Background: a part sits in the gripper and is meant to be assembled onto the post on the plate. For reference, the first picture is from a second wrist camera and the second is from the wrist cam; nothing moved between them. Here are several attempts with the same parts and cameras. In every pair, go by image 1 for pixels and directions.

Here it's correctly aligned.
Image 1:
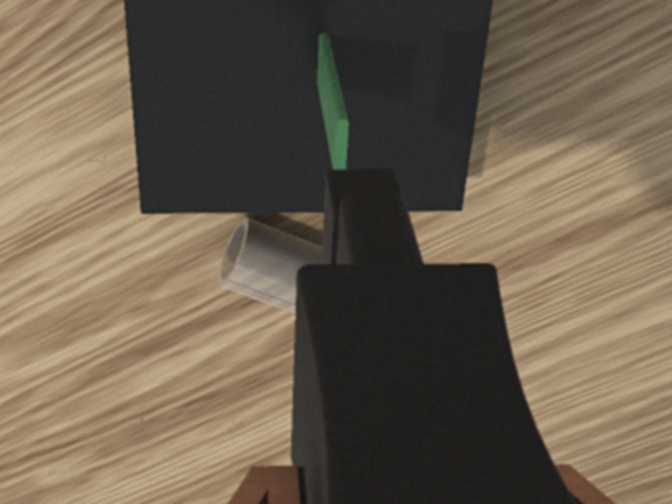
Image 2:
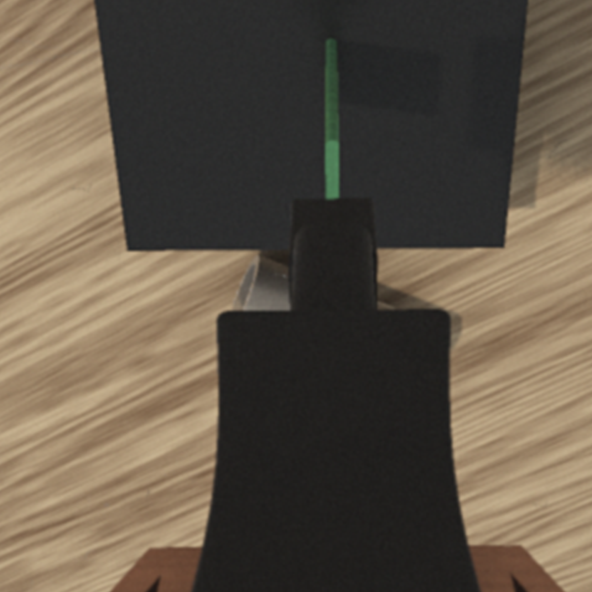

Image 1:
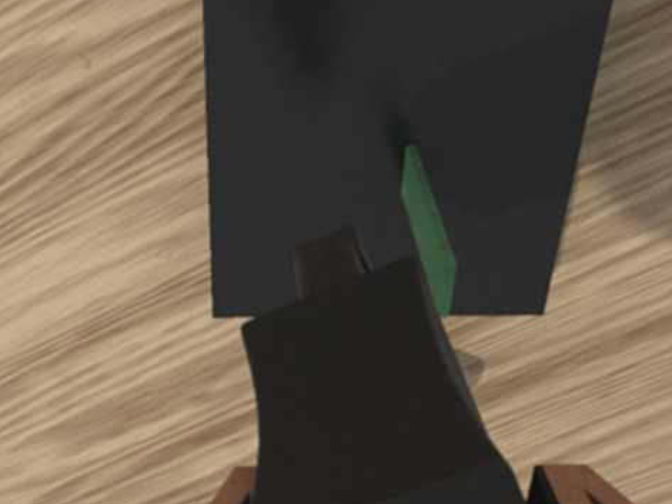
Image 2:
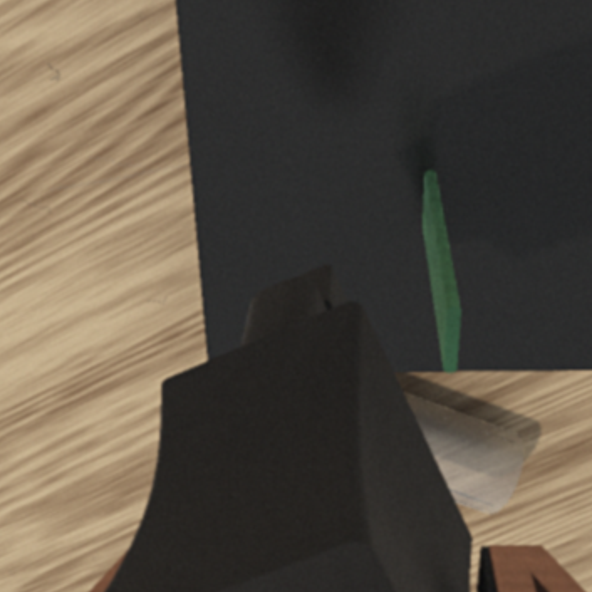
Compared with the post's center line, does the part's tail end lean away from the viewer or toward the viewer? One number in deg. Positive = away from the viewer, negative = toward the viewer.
-12
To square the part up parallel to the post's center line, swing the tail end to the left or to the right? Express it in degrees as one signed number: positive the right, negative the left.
-3
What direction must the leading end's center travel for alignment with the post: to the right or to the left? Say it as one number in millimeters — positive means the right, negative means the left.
16.7
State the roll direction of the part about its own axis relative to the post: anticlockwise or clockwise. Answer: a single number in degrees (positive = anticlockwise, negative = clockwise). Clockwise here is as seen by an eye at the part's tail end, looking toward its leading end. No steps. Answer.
24
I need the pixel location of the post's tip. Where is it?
x=447, y=290
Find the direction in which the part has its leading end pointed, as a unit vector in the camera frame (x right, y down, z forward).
[0.01, -0.38, 0.93]

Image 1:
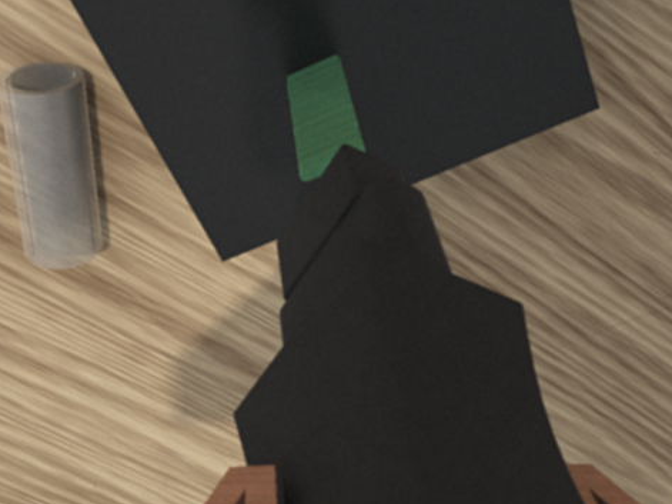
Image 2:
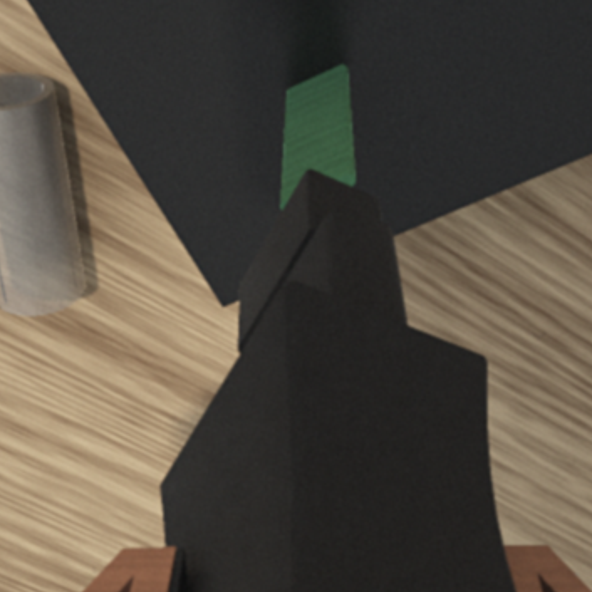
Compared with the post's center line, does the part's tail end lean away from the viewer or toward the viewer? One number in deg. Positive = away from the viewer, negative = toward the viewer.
5
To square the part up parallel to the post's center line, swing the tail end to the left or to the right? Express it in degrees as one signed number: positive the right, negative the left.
-1
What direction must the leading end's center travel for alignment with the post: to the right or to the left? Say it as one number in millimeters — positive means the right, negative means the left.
0.7
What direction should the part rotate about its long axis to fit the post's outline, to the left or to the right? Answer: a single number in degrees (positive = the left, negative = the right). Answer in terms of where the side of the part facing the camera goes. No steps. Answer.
-37
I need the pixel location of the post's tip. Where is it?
x=332, y=165
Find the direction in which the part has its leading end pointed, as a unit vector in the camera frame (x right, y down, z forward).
[-0.04, -0.62, 0.78]

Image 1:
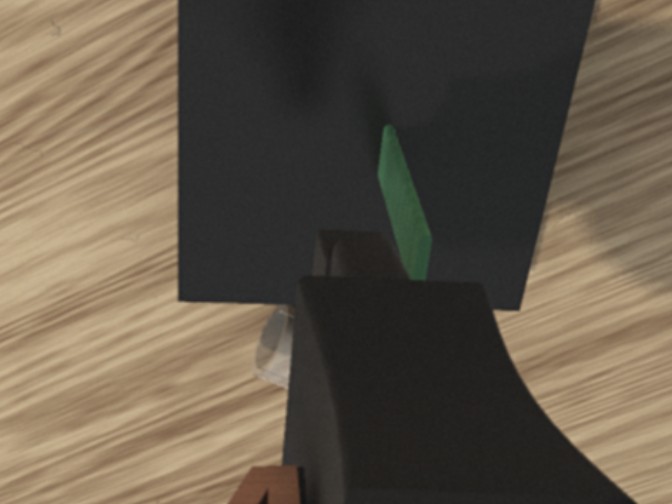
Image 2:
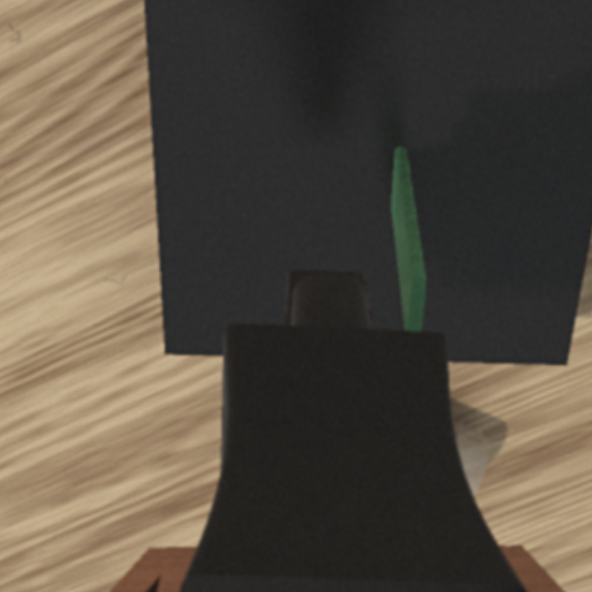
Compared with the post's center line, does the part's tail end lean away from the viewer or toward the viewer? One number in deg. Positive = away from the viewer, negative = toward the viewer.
-10
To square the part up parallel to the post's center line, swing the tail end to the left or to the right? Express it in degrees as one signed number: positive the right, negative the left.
-4
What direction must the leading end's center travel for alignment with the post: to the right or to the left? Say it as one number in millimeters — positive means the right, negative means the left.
13.6
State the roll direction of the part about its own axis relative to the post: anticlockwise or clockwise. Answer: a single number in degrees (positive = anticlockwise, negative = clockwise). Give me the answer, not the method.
-1
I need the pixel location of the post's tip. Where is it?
x=421, y=266
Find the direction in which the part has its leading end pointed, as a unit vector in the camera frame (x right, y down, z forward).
[-0.02, -0.38, 0.93]

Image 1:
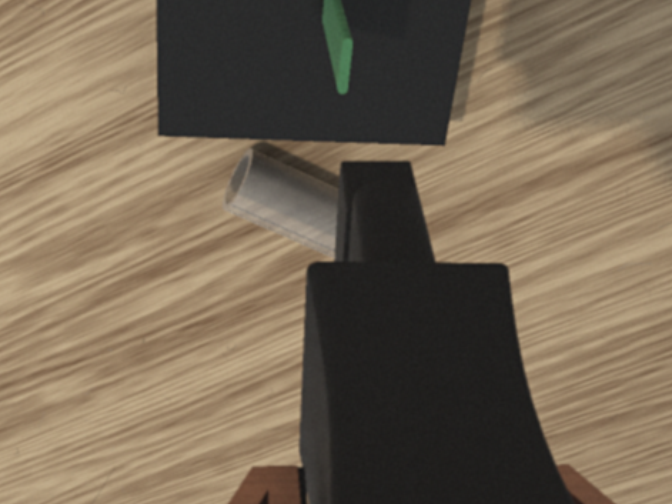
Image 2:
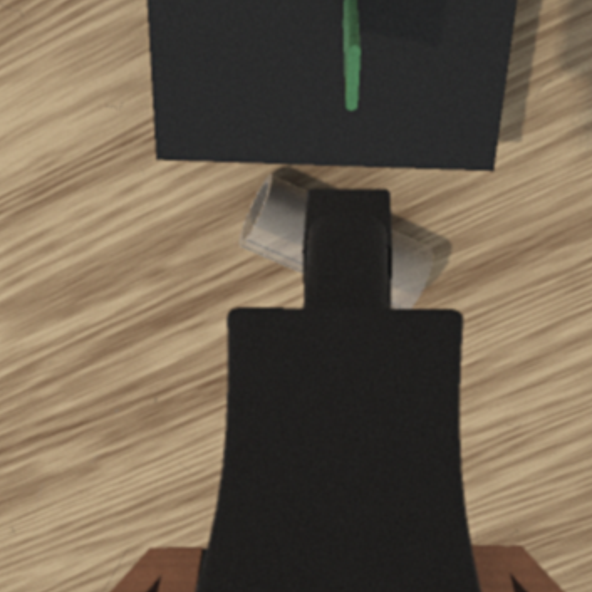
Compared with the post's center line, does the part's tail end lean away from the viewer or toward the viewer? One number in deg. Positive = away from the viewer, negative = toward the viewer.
1
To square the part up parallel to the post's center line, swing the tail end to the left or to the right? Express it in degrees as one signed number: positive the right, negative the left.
2
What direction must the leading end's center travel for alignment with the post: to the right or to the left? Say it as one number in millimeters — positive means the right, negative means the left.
1.9
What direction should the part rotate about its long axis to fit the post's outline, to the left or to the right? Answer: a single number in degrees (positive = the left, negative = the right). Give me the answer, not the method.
-3
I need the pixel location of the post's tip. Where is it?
x=345, y=66
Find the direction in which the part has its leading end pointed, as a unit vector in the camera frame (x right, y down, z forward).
[0.03, -0.59, 0.81]

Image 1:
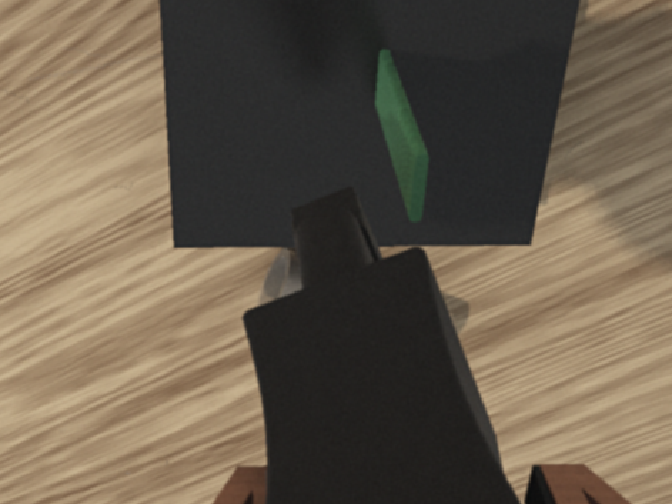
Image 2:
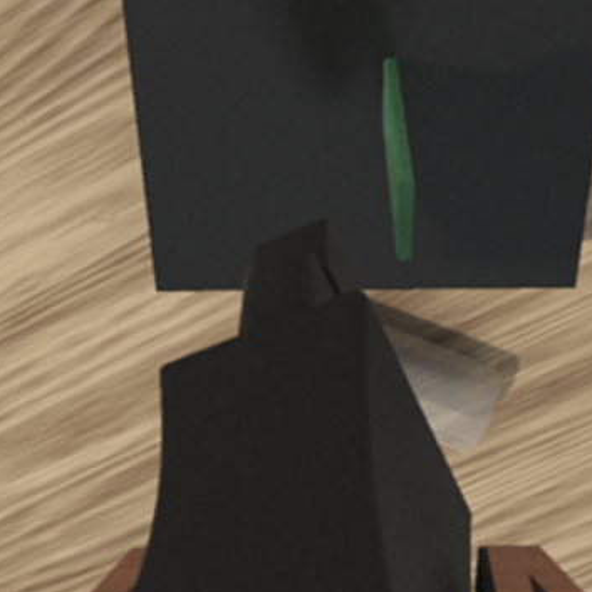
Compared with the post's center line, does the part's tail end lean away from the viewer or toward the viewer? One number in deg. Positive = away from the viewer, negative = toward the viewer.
-4
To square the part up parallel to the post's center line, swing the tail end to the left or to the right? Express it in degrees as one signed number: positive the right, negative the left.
-2
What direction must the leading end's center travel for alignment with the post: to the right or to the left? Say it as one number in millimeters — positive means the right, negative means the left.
14.0
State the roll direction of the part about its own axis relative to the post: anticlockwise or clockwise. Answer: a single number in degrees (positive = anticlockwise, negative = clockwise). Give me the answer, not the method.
23
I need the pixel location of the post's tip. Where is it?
x=418, y=188
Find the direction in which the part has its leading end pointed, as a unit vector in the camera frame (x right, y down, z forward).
[-0.01, -0.50, 0.87]
